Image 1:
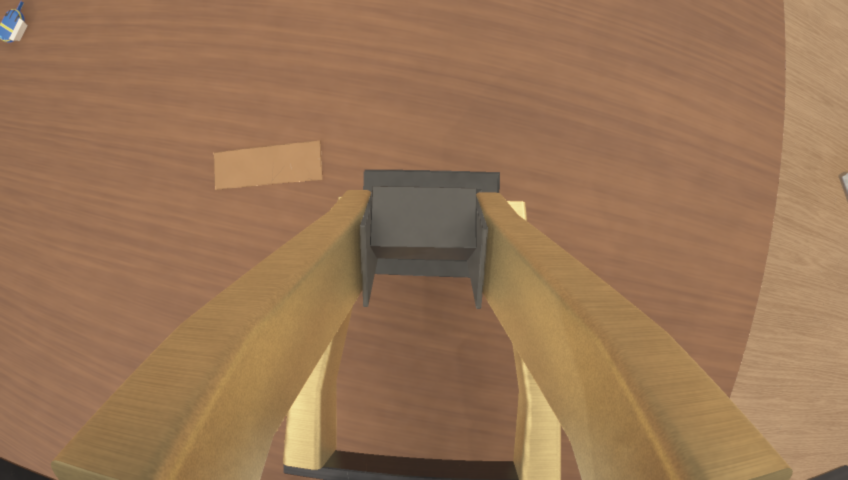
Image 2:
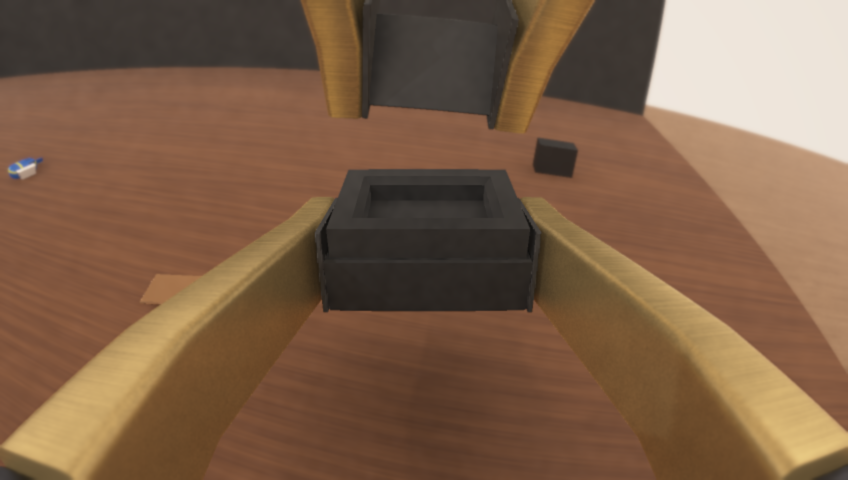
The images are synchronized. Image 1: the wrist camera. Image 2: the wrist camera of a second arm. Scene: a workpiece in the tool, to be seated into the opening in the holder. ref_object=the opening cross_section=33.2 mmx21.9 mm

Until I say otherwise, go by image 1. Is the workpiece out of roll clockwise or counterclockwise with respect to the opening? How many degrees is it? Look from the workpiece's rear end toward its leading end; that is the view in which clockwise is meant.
1° counterclockwise
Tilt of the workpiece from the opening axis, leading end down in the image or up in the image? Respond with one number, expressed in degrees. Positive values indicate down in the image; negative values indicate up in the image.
+14
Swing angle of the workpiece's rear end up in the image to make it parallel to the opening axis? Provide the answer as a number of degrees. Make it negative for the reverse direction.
-14
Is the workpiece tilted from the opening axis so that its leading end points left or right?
left
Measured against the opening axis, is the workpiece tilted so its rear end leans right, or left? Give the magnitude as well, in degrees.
5° right
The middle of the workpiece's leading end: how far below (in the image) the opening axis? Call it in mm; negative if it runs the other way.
+2.3
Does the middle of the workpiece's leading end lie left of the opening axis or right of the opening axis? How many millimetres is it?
0.1 mm left
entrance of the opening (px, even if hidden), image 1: (428, 223)
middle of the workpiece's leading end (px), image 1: (422, 233)
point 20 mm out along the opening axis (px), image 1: (424, 225)
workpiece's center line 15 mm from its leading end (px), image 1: (423, 221)
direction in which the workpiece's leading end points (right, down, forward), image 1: [-0.01, 0.20, 0.98]
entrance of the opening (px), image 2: (427, 194)
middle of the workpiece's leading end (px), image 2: (428, 109)
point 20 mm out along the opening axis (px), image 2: (428, 122)
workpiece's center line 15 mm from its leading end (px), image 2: (433, 48)
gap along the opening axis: 24.1 mm
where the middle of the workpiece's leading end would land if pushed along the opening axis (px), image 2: (427, 198)
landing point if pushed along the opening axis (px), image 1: (428, 230)
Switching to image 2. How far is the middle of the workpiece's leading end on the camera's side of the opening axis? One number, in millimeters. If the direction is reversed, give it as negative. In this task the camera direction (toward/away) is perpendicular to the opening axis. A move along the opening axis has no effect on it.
+2.3
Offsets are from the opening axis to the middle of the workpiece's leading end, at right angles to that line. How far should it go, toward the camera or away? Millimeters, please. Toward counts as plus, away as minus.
-2.3 mm
